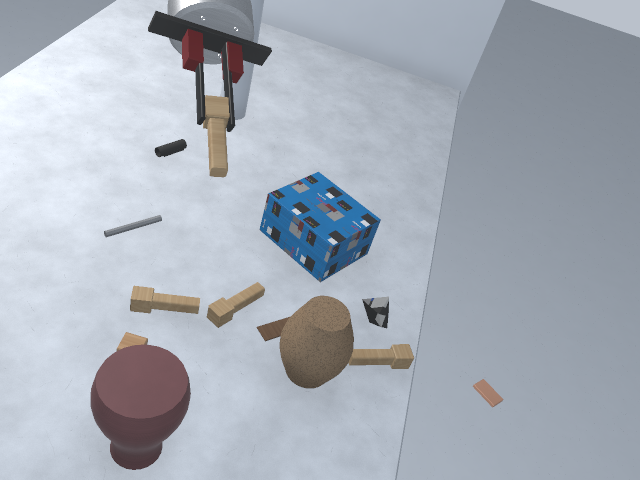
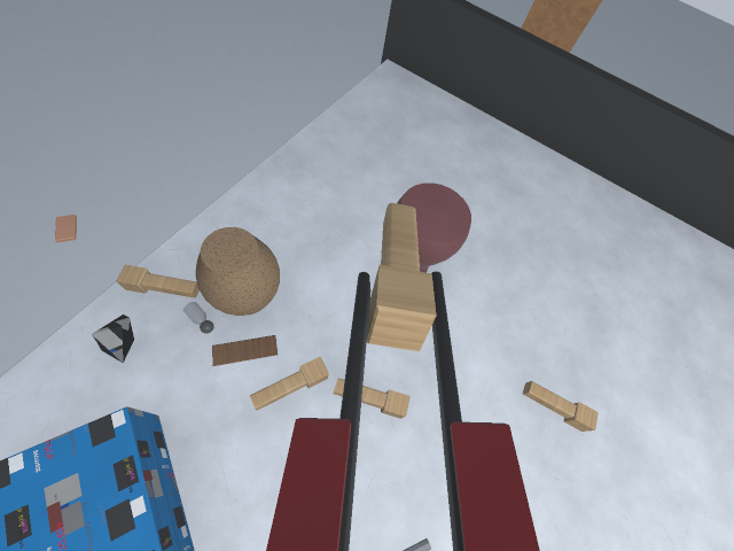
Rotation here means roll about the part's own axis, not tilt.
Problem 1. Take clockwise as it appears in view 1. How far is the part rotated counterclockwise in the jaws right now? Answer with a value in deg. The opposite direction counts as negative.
14

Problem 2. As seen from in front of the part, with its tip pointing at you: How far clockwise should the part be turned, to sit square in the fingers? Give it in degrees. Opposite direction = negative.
14

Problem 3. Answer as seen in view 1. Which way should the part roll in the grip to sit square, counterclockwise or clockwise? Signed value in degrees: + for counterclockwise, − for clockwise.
-14

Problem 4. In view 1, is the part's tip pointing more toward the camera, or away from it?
Toward
